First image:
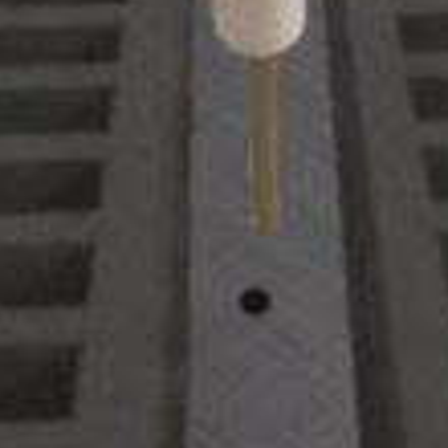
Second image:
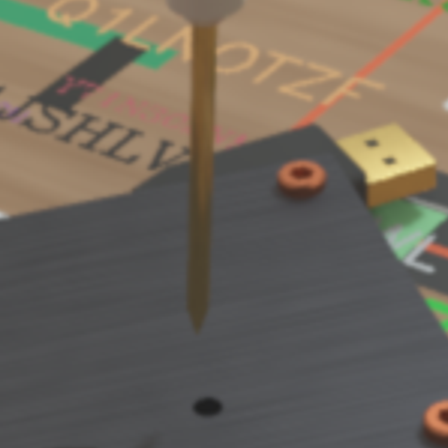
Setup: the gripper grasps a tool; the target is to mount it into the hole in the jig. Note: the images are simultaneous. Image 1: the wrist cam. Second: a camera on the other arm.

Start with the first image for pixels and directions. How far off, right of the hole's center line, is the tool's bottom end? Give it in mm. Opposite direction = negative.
1.1

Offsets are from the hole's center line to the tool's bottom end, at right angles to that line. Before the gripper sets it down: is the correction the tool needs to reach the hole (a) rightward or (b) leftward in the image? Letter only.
b

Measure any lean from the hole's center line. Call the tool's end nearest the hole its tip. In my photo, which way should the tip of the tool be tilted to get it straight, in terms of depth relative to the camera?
Toward the camera

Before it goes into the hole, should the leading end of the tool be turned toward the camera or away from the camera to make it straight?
toward

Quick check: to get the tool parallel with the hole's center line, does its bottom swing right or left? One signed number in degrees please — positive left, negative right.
1

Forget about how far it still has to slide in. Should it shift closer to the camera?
Yes

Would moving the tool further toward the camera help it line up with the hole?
Yes
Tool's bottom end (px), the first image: (266, 240)
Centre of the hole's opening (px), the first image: (254, 301)
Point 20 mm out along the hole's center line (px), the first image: (255, 191)
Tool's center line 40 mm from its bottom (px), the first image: (258, 12)
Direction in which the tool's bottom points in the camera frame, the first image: [0.02, 0.59, 0.81]
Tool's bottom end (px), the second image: (197, 333)
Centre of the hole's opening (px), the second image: (207, 407)
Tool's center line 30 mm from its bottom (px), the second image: (203, 85)
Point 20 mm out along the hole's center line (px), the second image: (204, 248)
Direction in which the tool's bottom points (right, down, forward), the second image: [0.05, 0.69, 0.72]
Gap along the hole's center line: 8.2 mm
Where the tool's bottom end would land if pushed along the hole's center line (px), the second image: (198, 395)
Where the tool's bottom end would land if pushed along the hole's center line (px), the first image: (266, 283)

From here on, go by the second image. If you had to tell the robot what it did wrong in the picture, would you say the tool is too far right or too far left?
I'd say it's too far left.

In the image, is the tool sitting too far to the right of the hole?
No
